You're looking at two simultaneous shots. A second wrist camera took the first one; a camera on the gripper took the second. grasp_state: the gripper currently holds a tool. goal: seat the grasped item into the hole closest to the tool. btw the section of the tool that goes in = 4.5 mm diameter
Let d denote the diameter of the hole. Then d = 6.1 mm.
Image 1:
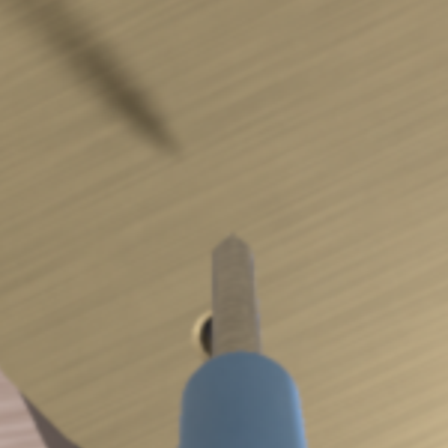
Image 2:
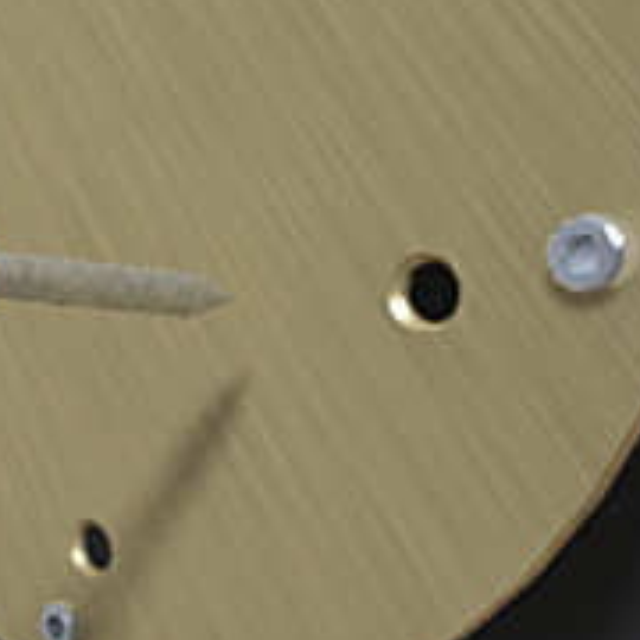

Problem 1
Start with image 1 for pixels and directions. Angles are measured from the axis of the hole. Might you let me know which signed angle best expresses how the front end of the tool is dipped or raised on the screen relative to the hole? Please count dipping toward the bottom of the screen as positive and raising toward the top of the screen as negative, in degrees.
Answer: -9.5°
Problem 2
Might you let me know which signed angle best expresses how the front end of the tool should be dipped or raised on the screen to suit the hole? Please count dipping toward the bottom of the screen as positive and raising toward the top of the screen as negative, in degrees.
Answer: +9.5°
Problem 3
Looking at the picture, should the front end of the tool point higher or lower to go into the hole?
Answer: lower
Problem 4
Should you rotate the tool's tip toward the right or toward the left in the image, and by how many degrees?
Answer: Toward the right, 5.3°
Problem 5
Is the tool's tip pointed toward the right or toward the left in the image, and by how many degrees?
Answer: Toward the left, 5.3°
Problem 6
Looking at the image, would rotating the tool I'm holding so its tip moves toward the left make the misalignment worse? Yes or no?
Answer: Yes
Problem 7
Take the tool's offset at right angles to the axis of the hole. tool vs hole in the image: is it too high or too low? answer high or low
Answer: high
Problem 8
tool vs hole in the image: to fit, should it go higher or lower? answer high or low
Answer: low
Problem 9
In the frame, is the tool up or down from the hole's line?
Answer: It's up from the line in the frame.
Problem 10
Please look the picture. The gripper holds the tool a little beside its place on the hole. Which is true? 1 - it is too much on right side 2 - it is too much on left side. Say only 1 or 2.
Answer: 1
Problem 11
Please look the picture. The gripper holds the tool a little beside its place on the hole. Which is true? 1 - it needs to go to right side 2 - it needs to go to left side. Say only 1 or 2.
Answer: 2
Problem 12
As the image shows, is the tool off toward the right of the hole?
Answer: Yes
